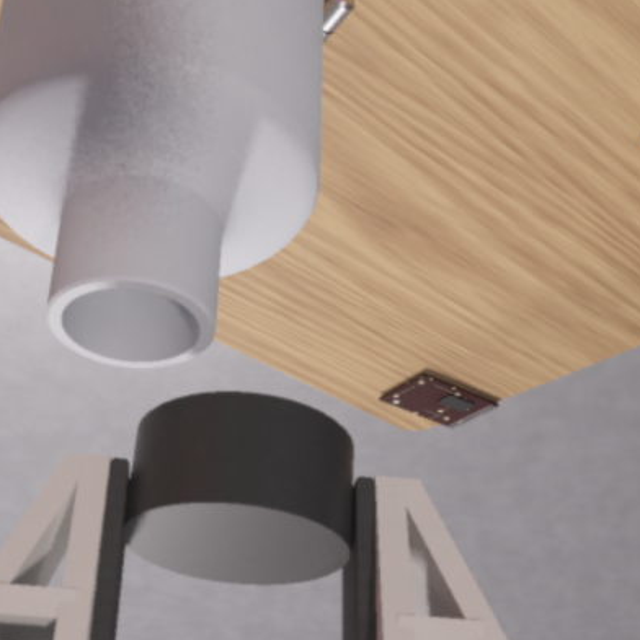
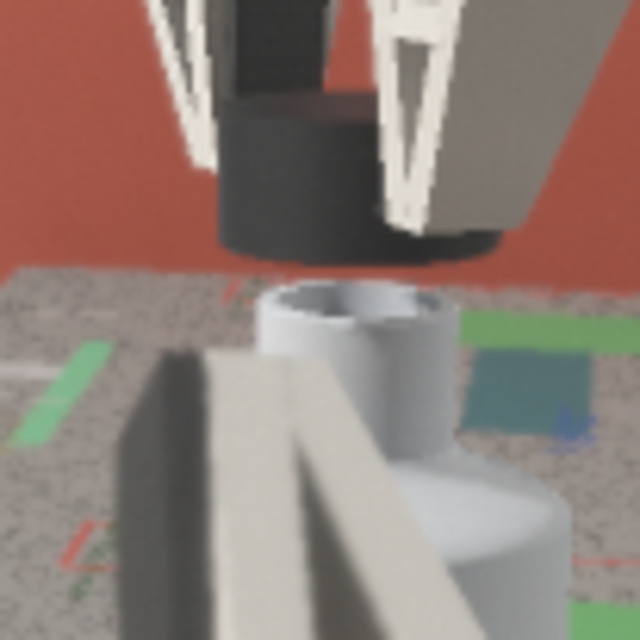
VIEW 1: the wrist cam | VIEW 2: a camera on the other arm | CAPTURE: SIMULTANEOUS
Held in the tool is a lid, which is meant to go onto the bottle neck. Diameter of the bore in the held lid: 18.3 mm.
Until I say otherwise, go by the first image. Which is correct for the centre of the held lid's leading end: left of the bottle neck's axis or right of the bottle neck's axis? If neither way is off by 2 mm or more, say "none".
right

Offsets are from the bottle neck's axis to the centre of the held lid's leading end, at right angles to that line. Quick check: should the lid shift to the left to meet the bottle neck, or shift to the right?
It should shift to the left.

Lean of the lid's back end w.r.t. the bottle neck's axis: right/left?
left

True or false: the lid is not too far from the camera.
False

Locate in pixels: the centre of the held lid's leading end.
(244, 442)

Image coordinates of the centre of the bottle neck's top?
(130, 327)

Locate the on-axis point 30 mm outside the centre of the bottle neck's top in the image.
(97, 625)

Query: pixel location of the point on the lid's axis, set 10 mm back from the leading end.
(236, 534)

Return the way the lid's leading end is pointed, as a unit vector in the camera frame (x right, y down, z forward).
[0.11, -0.89, 0.44]

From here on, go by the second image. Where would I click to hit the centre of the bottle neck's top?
(357, 300)

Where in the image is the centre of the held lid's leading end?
(357, 245)

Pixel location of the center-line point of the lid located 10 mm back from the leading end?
(359, 121)

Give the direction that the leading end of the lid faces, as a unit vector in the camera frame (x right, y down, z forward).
[0.03, 0.99, 0.16]

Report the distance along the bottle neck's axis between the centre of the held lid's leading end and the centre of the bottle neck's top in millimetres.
7.7 mm

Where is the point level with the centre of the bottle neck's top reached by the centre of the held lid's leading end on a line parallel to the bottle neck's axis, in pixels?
(355, 339)

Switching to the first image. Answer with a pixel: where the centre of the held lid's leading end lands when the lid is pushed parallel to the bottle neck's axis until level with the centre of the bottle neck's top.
(248, 375)
